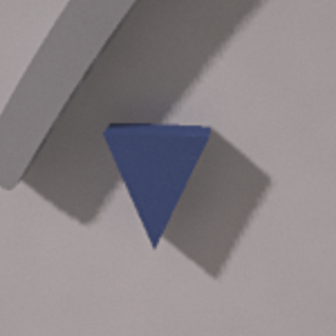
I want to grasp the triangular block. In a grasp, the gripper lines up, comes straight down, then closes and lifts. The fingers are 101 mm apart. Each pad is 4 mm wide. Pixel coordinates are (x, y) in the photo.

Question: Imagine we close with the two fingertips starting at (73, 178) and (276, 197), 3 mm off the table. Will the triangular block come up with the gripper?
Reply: Yes.
